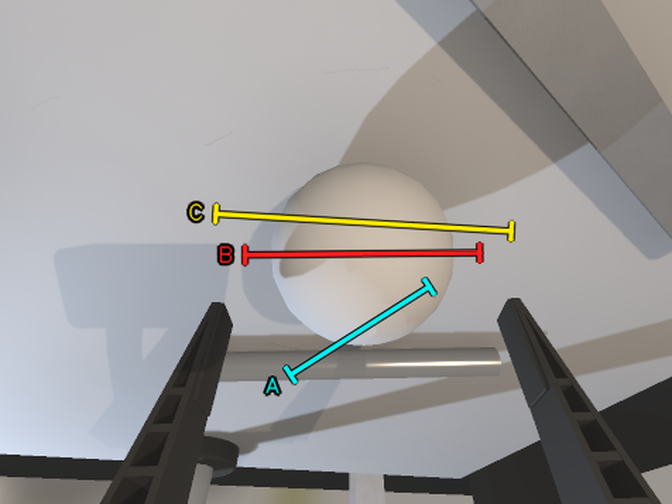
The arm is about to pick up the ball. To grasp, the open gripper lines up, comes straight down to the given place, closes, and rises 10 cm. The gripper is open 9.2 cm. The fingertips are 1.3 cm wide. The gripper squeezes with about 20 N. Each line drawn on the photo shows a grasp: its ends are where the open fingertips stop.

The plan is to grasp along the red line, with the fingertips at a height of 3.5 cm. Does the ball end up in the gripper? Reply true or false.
true
